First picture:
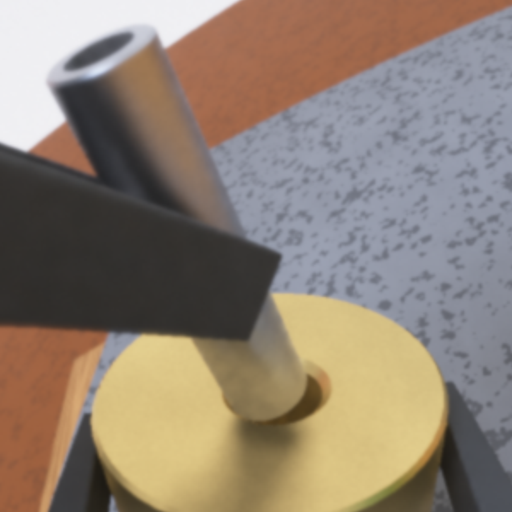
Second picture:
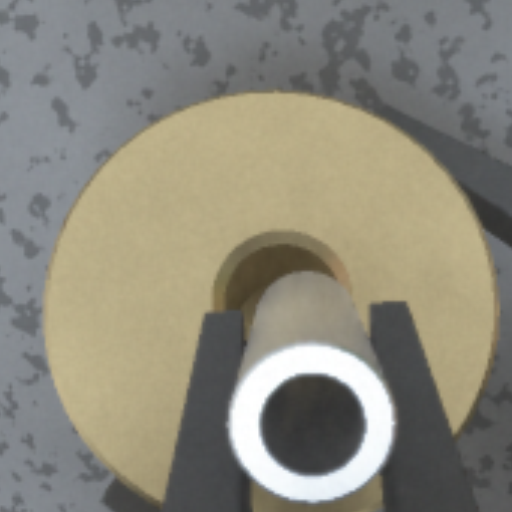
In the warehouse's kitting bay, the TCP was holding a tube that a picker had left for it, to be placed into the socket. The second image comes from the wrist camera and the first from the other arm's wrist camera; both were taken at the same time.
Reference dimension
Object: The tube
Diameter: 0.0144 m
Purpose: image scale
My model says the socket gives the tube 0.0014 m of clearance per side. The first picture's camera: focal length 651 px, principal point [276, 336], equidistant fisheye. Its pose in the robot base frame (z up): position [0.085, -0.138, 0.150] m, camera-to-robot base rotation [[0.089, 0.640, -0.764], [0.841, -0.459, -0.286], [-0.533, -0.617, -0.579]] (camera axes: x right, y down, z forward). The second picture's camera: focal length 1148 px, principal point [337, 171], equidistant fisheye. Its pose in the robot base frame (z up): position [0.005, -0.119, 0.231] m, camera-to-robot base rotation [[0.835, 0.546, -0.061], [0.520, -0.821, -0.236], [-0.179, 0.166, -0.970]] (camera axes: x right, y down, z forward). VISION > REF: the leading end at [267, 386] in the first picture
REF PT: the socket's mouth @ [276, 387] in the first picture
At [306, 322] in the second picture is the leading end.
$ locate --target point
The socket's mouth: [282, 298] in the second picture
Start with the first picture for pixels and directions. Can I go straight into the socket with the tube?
No. Tilt the tube's back end 15 degrees right and 11 degrees away from the camera, pivoting on its leading end. Shift the tube 1.7 mm right and 5.5 mm away from the camera. Then guide it straight in.
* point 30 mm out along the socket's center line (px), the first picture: [266, 243]
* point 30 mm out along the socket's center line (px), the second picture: [277, 246]
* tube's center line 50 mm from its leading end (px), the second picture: [310, 391]
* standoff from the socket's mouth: 4.9 mm
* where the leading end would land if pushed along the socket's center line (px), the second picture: [306, 328]
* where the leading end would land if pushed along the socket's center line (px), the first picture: [268, 407]
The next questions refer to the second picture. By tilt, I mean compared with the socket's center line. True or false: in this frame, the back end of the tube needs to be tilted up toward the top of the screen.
True
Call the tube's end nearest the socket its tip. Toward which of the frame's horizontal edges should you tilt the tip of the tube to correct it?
Toward the bottom edge
